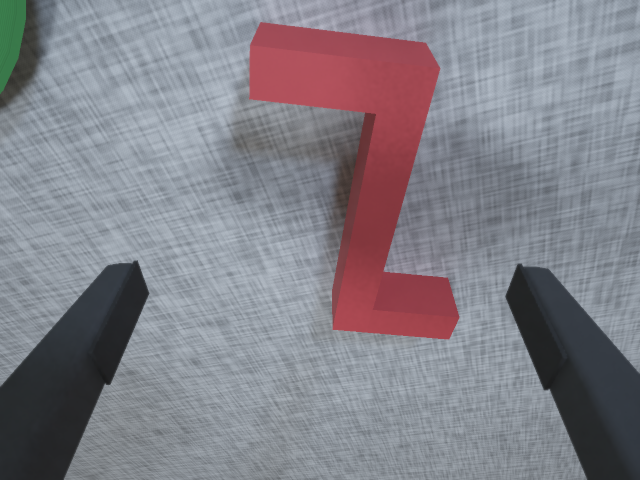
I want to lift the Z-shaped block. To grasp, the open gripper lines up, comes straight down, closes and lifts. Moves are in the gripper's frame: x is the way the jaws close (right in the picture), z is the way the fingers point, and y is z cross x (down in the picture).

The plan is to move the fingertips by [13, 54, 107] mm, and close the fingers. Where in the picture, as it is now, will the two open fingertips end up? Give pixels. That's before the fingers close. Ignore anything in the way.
[263, 205] and [440, 206]

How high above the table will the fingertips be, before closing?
21 mm

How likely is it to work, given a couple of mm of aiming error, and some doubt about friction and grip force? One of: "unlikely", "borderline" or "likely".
likely

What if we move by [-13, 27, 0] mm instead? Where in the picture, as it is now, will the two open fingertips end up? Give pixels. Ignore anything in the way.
[122, 345] and [438, 348]

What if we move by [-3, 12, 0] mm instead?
[144, 308] and [487, 312]

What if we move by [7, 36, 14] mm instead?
[206, 327] and [487, 330]

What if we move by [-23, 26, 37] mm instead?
[131, 257] and [389, 259]

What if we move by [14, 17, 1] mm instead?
[211, 320] and [543, 323]

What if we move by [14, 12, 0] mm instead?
[207, 310] and [551, 313]

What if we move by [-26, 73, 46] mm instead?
[161, 322] and [369, 324]
